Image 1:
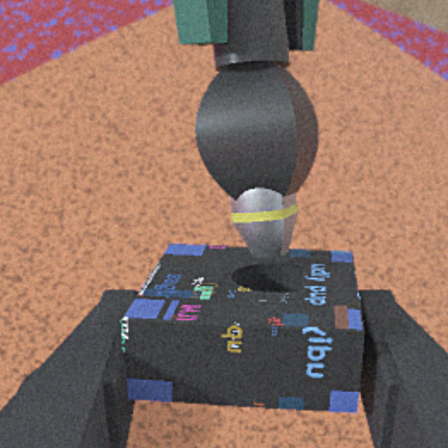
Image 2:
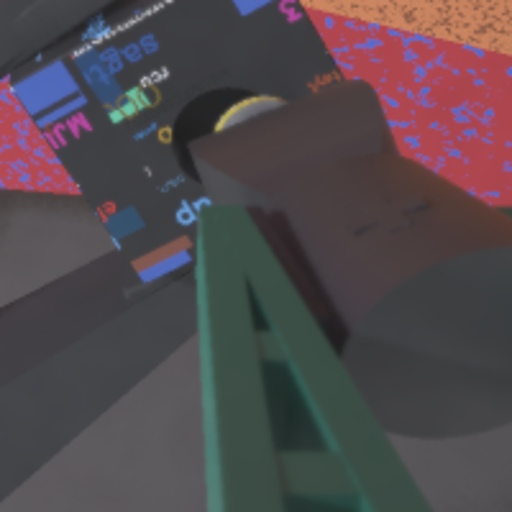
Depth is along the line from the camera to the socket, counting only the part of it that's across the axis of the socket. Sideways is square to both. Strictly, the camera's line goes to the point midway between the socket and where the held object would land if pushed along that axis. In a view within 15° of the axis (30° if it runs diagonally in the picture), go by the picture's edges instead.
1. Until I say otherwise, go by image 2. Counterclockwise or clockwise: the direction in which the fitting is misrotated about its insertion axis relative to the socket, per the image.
clockwise
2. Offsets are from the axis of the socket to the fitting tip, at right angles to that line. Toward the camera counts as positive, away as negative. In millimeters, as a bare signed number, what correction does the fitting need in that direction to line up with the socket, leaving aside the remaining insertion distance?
-1
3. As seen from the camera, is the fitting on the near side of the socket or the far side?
near
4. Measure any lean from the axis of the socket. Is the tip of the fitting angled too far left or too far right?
Too far left
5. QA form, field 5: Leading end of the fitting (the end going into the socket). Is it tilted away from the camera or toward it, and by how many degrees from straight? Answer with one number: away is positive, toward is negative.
9°
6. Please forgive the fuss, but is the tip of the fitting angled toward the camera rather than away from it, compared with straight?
No
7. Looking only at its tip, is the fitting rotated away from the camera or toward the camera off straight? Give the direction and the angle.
Away from the camera, 9°
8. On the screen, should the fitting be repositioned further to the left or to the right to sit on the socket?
It should be repositioned further to the left.
